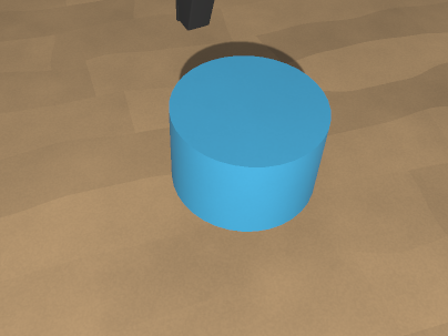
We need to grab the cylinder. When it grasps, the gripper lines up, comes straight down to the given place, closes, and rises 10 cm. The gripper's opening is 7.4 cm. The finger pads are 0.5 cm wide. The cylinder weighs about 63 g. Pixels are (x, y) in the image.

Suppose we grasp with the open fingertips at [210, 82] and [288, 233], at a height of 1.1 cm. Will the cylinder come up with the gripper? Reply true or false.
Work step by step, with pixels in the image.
Way in: clear.
The fingers overlap it by 2.2 cm from their tips.
Width at the pads: 5.1 cm
Once gripped, the pads press on it head-on.
Weight: about 63 g
Center of mass: [246, 139], 0.0 cm horizontally from the middle of where it's gripped
The pads can hold that.
Answer: true
